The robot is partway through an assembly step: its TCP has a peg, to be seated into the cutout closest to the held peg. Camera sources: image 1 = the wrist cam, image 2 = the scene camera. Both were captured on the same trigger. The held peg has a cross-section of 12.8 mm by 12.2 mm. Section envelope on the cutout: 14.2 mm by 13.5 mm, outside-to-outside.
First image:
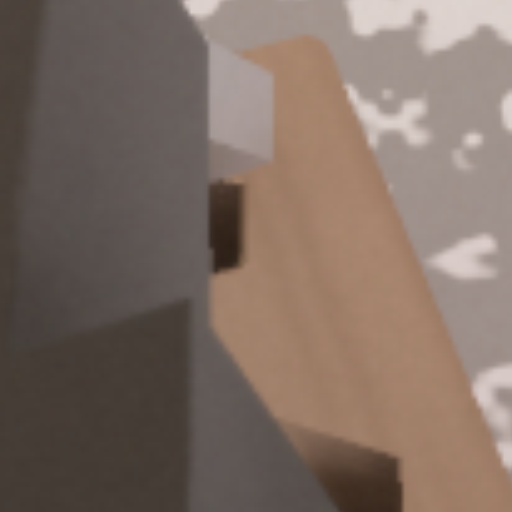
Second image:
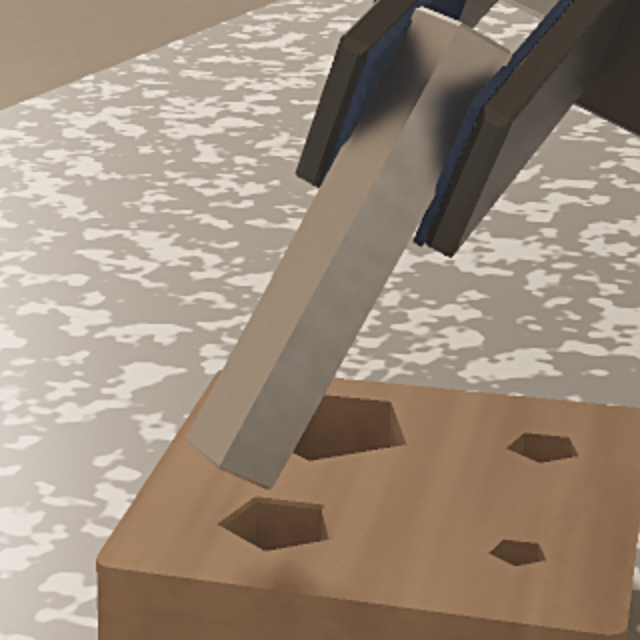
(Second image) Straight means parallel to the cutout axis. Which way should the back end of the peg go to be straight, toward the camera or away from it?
Toward the camera, by 14.9°.

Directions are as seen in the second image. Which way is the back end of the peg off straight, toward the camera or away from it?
Away from the camera, by 14.9°.

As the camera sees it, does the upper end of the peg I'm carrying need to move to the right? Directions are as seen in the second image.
No

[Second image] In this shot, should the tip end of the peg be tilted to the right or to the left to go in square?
It should be tilted to the right.

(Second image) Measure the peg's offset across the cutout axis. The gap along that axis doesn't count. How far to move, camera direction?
2 mm away from the camera.

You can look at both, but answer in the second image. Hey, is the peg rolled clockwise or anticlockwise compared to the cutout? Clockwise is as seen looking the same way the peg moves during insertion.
clockwise
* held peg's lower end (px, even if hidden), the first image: (218, 119)
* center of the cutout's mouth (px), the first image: (176, 221)
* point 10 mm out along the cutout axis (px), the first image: (168, 163)
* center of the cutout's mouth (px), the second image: (279, 522)
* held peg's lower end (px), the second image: (230, 465)
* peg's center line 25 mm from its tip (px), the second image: (326, 290)
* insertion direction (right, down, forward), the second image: [0.03, 0.88, 0.47]
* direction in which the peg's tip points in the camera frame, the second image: [-0.45, 0.86, 0.25]
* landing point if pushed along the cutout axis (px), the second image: (229, 530)
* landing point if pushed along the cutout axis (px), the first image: (223, 174)
